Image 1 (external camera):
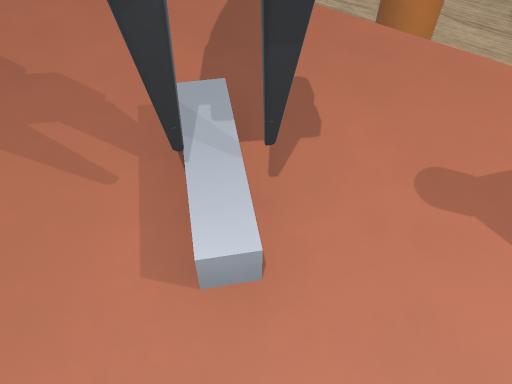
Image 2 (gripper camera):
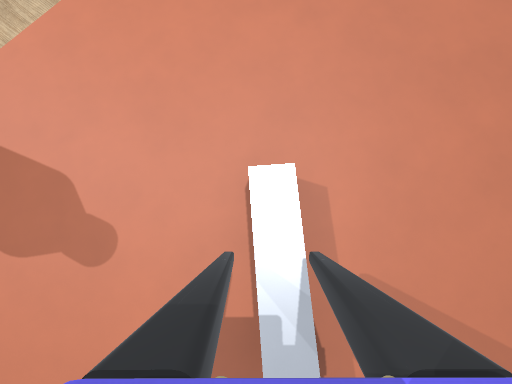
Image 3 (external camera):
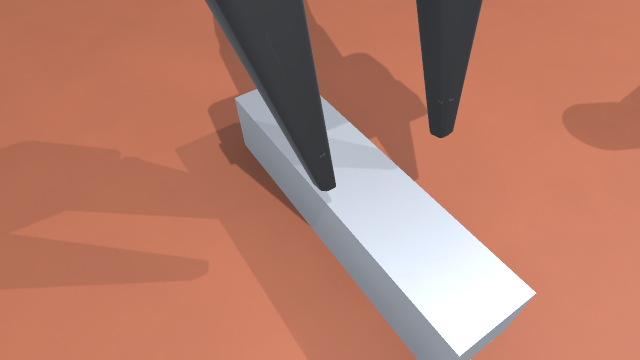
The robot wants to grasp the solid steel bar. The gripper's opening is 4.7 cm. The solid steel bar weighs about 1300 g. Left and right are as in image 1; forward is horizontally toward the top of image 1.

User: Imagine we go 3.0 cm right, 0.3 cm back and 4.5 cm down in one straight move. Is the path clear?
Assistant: No
